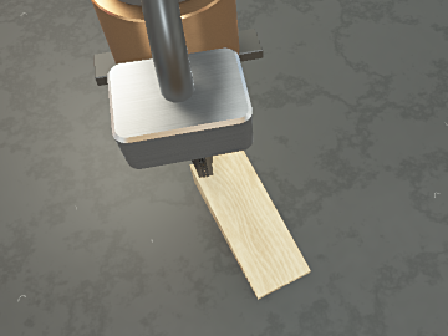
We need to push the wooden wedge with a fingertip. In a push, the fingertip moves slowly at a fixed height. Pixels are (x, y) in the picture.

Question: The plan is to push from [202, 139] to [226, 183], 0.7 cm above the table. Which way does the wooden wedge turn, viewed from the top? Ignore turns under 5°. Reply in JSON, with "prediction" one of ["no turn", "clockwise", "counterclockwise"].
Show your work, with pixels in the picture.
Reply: In the picture, it goes mostly down.
The center of mass is at [239, 204].
The push's line passes through the center of mass.
Pushing down, through the center of mass, slides it with almost no turn.
Answer: {"prediction": "no turn"}
